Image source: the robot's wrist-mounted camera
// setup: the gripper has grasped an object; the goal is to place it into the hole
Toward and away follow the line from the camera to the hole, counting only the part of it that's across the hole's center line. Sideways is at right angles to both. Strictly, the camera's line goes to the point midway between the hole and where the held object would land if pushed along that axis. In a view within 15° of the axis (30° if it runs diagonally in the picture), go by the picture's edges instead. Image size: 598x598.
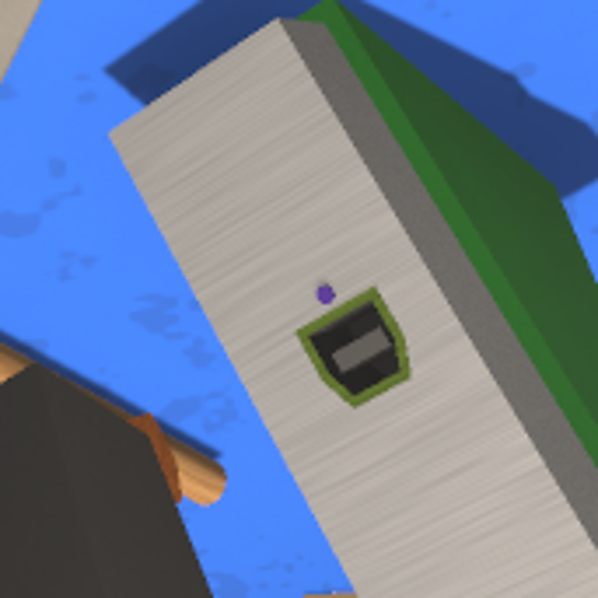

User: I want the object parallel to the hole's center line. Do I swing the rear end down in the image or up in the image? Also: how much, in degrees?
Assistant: Unclear from this view: probably between 17.0° up and 12.0° down. A closer look or another angle would help.
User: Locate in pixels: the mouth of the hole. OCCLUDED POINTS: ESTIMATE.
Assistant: [358, 350]
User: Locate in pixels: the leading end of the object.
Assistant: [136, 473]
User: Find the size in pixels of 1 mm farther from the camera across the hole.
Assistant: 8.8
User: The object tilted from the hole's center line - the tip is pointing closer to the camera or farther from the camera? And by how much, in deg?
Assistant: Hard to tell from this view: probably between 5.0° closer and 24.0° farther. A closer look or another angle would help.
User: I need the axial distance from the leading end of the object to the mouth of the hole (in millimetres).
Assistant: 52.1 mm
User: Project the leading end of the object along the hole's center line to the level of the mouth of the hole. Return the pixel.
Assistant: [362, 395]
